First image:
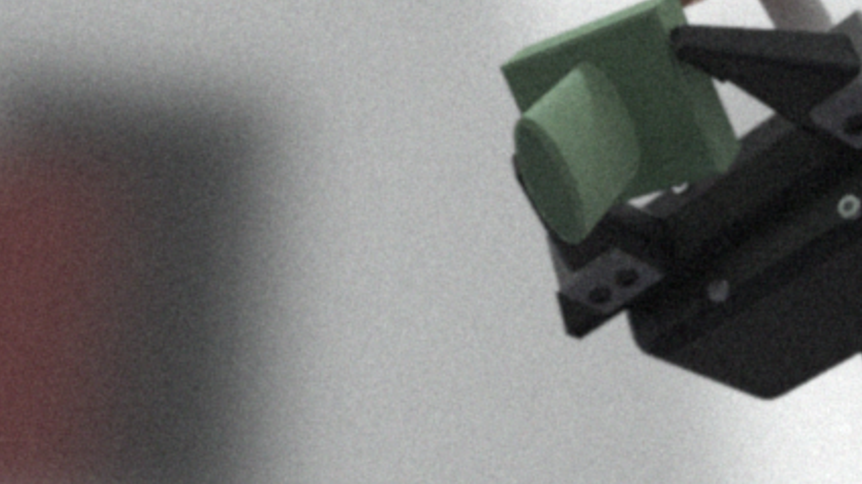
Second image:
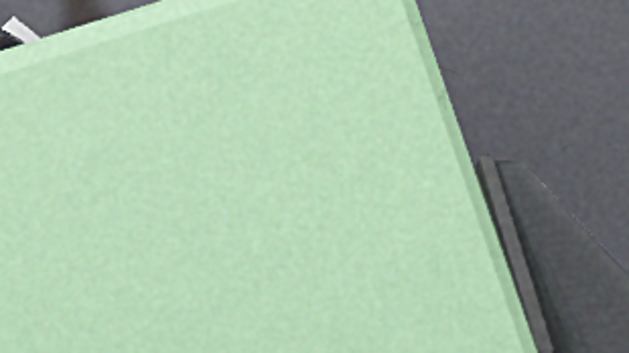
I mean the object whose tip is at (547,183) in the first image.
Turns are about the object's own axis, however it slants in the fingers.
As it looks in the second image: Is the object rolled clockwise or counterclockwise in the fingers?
counterclockwise
